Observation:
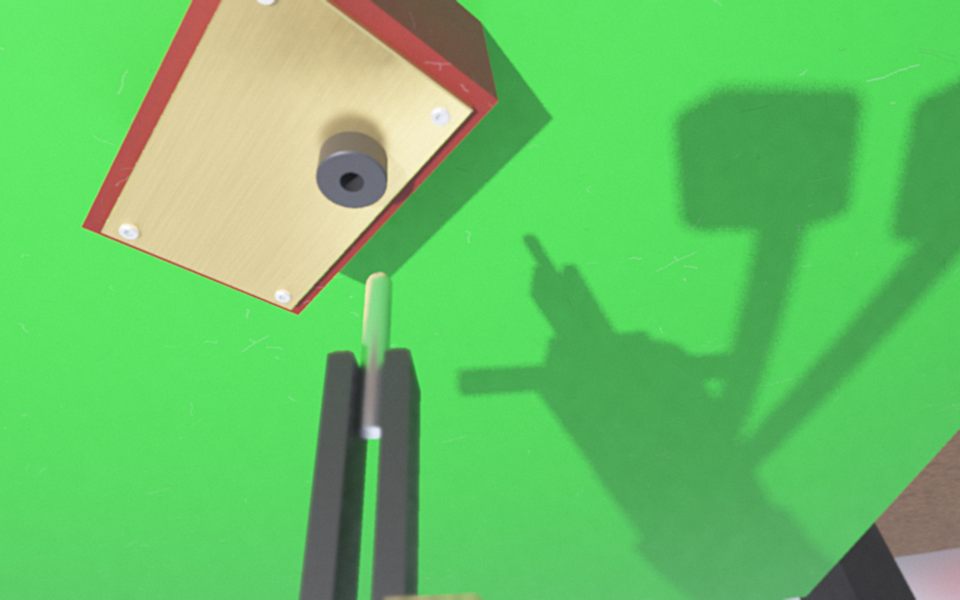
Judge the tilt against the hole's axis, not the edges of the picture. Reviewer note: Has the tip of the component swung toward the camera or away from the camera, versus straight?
The tip has swung 8° toward the camera.
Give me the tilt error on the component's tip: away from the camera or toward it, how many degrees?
Toward the camera, 8°
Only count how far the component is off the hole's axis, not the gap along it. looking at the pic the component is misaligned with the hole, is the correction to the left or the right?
to the left
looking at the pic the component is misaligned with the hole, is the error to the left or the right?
to the right
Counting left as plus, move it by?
7.4 mm
